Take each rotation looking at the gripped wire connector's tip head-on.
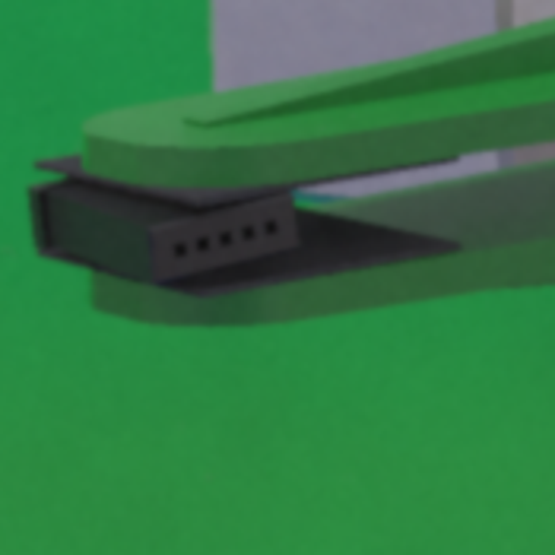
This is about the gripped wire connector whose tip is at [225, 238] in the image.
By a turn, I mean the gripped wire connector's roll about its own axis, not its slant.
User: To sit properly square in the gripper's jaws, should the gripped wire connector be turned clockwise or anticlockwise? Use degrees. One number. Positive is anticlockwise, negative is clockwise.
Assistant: -5

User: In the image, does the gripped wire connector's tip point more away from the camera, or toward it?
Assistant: Toward
